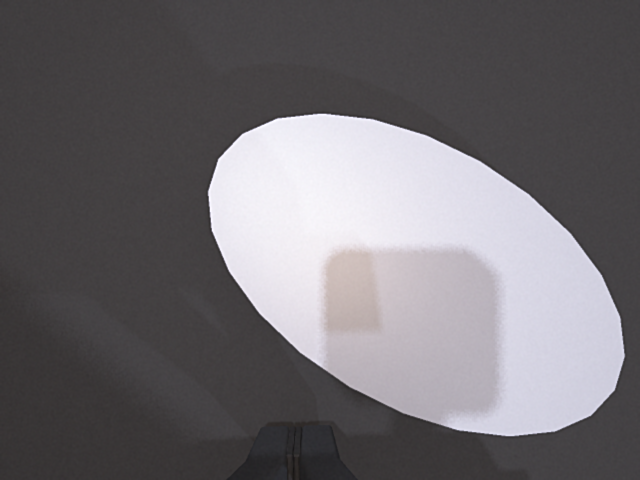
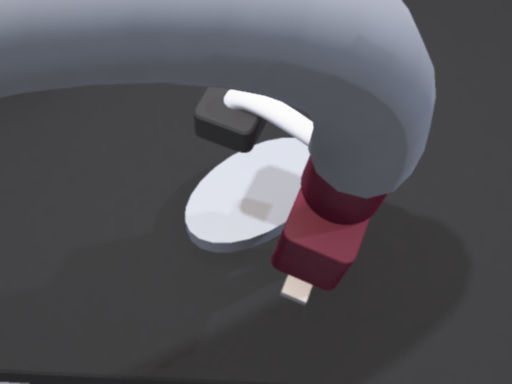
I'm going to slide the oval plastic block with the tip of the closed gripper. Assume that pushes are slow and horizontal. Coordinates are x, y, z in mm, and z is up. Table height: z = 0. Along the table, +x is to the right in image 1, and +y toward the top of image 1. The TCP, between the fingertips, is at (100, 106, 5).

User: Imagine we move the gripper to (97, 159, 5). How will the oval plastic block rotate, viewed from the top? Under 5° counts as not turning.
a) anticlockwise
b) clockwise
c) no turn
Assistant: b

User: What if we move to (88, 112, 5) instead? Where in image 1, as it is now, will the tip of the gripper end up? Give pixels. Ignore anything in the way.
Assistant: (259, 427)

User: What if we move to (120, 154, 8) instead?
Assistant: (360, 296)
